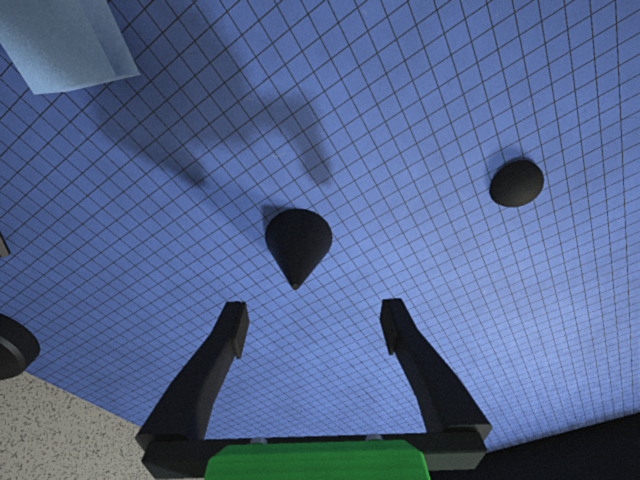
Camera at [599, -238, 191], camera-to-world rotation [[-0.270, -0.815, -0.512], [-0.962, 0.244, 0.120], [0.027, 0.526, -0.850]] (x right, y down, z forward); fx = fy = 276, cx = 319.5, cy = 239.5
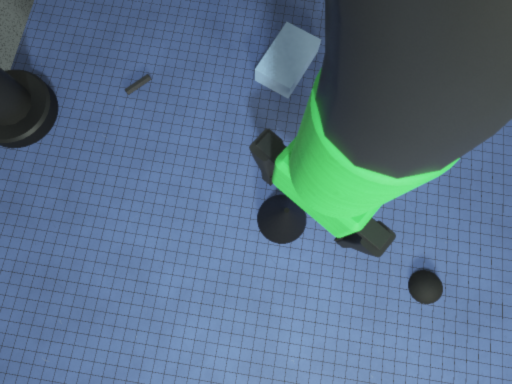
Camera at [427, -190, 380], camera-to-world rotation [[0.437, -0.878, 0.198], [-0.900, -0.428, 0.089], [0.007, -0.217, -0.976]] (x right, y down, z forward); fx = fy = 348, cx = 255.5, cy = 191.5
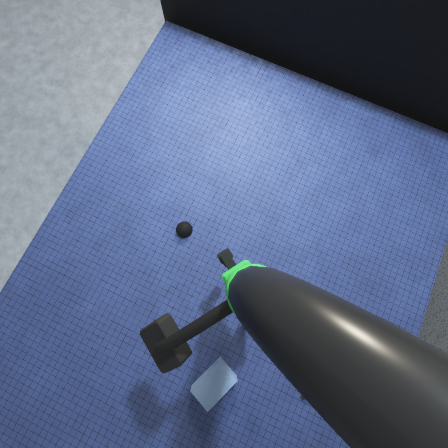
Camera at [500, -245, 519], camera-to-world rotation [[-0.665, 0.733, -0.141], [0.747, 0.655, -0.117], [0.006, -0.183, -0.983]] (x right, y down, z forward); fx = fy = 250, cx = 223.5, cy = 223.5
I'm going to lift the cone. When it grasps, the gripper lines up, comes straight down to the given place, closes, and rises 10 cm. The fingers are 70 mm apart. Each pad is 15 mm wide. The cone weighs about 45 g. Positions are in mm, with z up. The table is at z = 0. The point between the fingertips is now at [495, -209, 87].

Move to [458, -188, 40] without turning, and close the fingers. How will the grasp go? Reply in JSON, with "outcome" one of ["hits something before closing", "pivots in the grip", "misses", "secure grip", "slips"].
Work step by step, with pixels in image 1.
Open fingertips: [254, 304] and [347, 302]
Their height above the table: 40 mm
Way in: clear.
Between the pads: nothing. They close 14 mm to the side of it.
Answer: {"outcome": "misses"}

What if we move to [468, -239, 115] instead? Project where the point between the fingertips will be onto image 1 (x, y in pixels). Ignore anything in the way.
[391, 378]

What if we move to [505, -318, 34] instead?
[478, 199]

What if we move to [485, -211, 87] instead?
[323, 321]

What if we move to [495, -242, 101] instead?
[382, 317]

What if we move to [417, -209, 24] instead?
[339, 318]

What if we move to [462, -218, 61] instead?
[342, 312]

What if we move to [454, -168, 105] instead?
[265, 399]

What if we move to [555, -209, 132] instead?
[255, 281]
